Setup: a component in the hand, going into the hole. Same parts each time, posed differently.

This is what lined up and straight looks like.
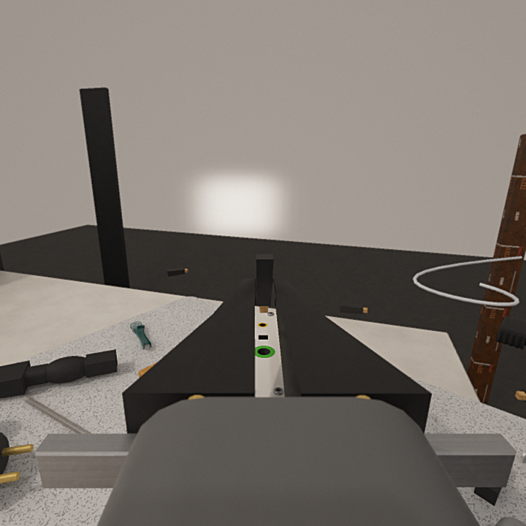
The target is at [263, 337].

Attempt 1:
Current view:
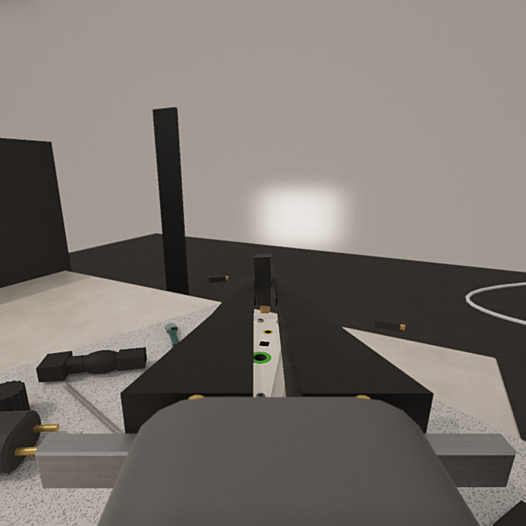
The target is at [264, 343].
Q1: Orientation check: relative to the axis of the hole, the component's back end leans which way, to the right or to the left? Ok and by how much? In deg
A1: left, 2.0°
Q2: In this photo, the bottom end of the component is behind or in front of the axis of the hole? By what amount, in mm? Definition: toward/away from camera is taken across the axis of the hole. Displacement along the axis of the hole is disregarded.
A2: in front, 2.9 mm
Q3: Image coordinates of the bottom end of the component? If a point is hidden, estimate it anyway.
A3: [265, 312]
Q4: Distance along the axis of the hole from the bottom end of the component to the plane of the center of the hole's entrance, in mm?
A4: 21.4 mm

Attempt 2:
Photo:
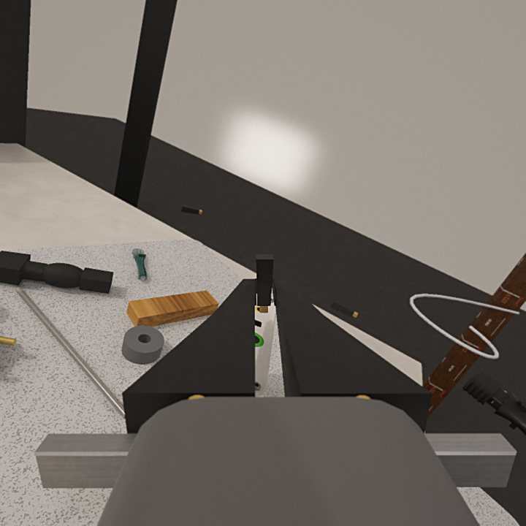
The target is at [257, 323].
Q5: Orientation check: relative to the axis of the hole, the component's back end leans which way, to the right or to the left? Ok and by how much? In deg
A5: left, 20.3°
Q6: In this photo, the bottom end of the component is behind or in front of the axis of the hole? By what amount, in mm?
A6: in front, 4.2 mm
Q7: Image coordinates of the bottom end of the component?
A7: [263, 311]
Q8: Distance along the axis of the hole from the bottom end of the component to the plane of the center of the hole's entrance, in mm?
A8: 12.3 mm

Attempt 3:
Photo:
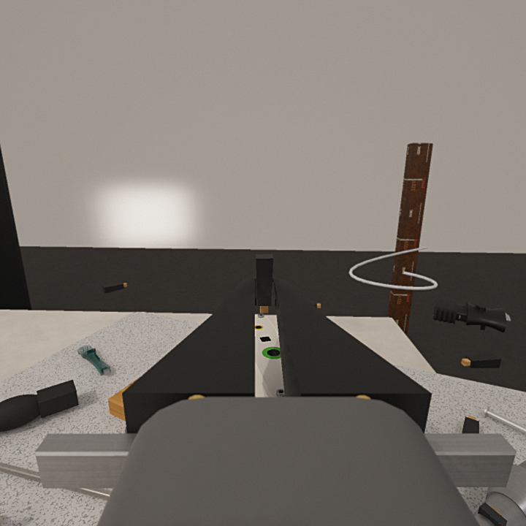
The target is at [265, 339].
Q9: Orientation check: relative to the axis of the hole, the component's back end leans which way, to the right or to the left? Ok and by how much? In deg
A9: left, 0.4°
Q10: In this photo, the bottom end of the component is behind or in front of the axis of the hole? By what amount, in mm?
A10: behind, 2.5 mm
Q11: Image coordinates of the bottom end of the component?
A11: [264, 311]
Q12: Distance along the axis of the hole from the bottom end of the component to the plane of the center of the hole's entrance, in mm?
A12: 15.9 mm

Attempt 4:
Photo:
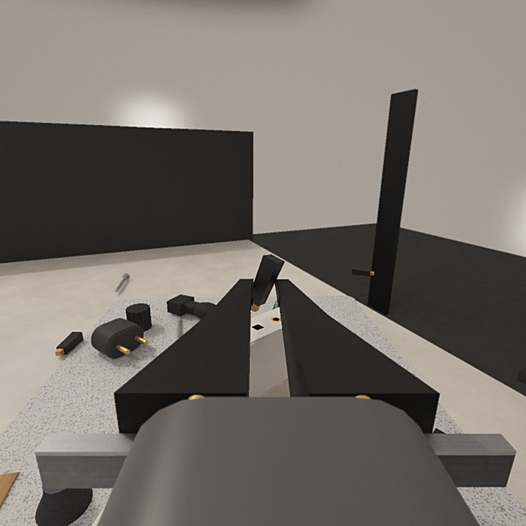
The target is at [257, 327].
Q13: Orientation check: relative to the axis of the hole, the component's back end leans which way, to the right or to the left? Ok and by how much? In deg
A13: right, 20.5°
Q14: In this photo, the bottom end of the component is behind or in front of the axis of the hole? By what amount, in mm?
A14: in front, 4.1 mm
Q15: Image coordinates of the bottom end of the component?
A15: [253, 309]
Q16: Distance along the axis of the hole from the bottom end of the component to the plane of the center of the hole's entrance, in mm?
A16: 13.4 mm

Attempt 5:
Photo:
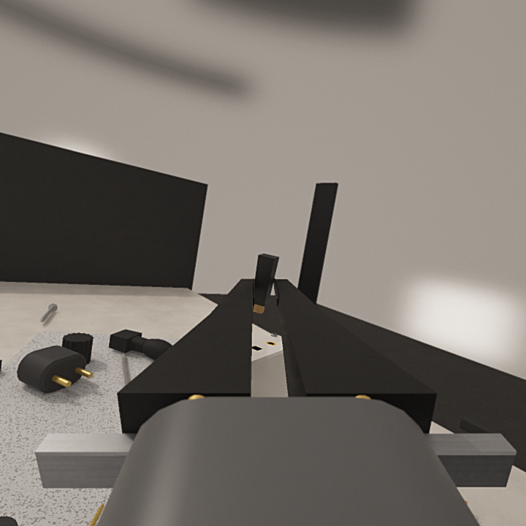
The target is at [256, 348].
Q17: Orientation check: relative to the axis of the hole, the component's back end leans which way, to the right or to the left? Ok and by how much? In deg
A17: right, 0.9°
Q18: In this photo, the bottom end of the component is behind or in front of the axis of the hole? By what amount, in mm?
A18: behind, 2.2 mm
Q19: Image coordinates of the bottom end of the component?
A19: [258, 311]
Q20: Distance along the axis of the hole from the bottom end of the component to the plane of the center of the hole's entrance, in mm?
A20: 20.2 mm

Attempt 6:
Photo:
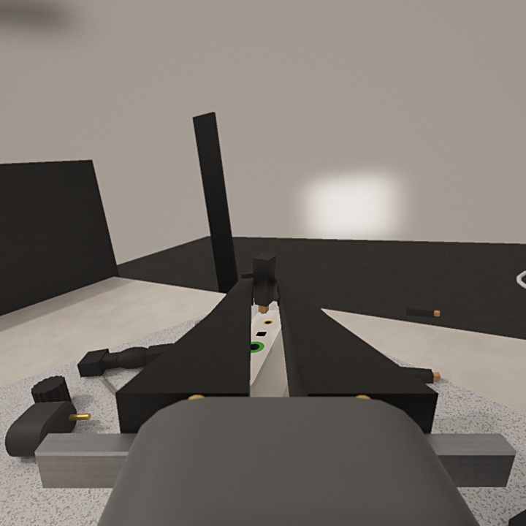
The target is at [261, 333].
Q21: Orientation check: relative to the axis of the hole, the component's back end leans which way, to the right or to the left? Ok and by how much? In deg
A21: right, 7.1°
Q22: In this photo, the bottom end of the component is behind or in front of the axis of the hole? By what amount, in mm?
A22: in front, 5.3 mm
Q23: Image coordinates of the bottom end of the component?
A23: [263, 311]
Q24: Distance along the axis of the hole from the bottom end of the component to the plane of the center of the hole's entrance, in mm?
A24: 16.7 mm
